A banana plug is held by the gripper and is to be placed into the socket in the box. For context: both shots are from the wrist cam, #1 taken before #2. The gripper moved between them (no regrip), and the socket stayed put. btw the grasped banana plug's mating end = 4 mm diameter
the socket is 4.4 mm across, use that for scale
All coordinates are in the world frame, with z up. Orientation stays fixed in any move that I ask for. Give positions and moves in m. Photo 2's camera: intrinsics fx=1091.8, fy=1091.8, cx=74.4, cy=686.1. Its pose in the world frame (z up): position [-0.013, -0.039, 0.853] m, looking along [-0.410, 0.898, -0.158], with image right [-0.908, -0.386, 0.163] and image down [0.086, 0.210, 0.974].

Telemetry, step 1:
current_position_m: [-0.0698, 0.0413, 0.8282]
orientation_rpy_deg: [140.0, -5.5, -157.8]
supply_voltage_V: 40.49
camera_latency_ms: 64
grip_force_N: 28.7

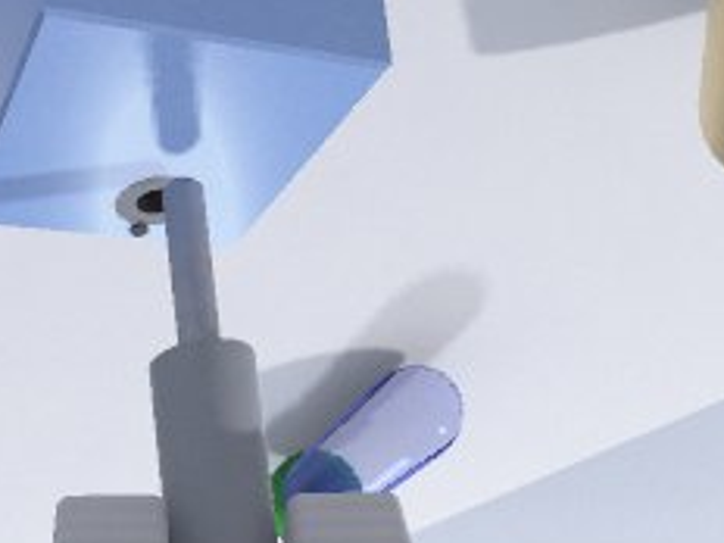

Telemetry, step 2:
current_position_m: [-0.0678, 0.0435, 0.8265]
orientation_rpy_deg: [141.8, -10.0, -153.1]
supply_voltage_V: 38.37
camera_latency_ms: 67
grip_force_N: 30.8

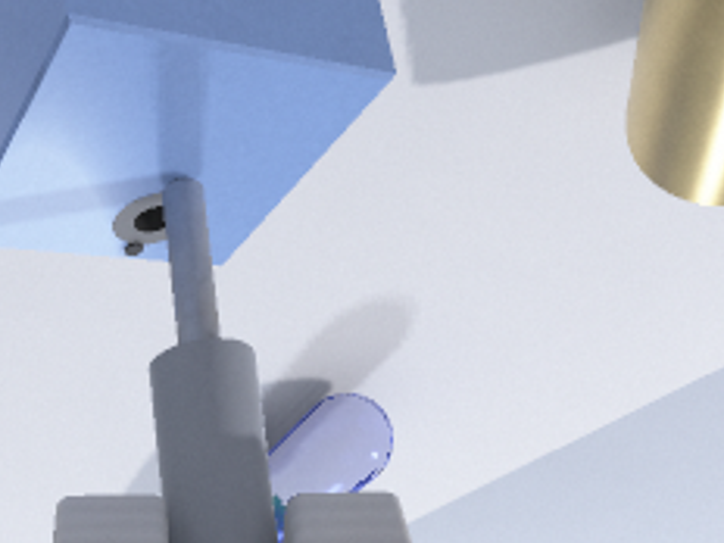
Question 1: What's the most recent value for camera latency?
67 ms
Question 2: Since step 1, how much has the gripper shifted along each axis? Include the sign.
[0.0020, 0.0022, -0.0017]
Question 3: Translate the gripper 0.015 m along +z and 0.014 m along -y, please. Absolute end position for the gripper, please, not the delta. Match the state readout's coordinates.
[-0.0678, 0.0295, 0.8415]
